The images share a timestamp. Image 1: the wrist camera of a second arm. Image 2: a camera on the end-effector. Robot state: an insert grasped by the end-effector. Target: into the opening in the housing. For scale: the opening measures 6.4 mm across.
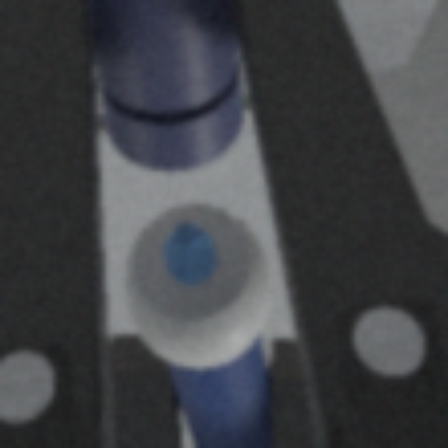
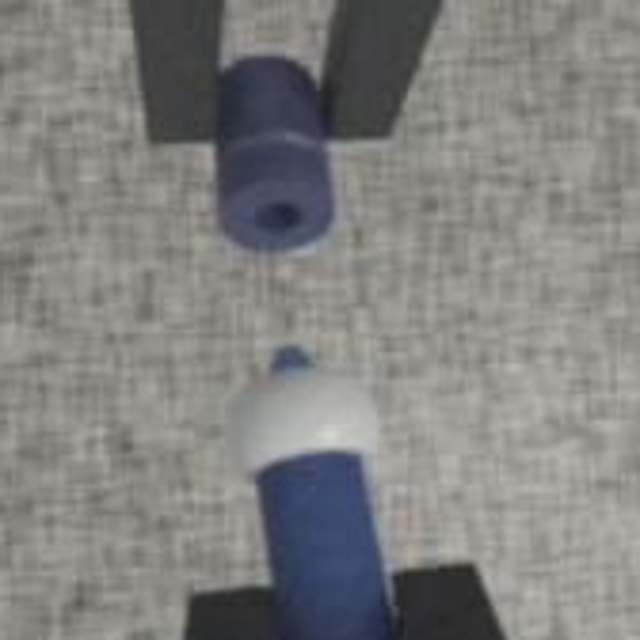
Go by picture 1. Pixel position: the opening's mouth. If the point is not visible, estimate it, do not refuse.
(174, 116)
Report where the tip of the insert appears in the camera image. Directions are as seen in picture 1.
(184, 234)
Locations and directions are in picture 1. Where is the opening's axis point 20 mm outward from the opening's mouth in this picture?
(190, 247)
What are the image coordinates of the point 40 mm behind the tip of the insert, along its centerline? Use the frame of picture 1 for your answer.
(230, 408)
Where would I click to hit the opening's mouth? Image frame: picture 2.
(277, 217)
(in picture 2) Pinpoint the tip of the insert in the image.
(287, 349)
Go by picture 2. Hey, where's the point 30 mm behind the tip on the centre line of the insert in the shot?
(332, 607)
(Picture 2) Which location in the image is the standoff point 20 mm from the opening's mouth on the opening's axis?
(292, 350)
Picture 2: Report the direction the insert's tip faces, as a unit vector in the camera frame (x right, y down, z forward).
[-0.15, -0.88, 0.45]
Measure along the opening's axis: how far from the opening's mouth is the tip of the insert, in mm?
19.1 mm
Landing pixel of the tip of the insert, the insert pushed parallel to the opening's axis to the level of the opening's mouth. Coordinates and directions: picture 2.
(273, 223)
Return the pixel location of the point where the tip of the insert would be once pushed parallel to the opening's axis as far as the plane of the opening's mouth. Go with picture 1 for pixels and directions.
(169, 108)
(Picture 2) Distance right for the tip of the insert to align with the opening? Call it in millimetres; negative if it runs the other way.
0.6
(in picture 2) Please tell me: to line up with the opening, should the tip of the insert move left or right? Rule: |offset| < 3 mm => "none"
none
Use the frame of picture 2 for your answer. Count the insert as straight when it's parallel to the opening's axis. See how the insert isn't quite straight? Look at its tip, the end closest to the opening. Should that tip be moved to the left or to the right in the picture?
Right
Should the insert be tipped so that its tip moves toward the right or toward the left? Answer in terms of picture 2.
Its tip should move toward the right.
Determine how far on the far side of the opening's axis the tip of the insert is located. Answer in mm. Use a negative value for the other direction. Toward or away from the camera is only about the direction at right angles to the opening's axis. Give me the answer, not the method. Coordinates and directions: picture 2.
1.1
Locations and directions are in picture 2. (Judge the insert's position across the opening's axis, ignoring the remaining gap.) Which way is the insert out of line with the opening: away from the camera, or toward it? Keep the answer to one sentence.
It is out of line away from the camera.
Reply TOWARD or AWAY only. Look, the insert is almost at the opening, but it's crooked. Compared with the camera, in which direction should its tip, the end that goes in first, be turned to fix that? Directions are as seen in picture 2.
AWAY
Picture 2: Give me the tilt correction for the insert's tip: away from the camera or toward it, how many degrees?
Away from the camera, 8°
